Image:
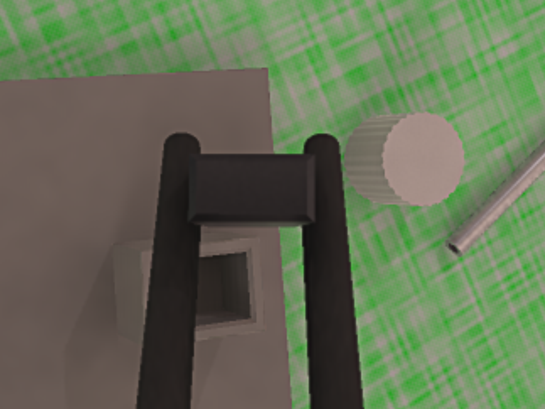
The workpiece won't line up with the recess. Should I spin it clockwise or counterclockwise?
Spin it 5° counterclockwise.
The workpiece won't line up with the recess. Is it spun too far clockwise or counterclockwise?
It's spun 5° too far clockwise.
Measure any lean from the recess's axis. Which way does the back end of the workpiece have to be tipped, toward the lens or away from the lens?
Away from the lens
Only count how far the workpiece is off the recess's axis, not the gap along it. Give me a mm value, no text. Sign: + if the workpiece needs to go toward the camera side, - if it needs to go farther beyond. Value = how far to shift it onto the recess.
-16.8
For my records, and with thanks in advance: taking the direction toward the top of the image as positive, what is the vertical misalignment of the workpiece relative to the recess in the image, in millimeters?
+19.1 mm
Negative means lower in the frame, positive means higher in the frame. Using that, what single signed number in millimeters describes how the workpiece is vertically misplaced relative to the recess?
+19.1 mm
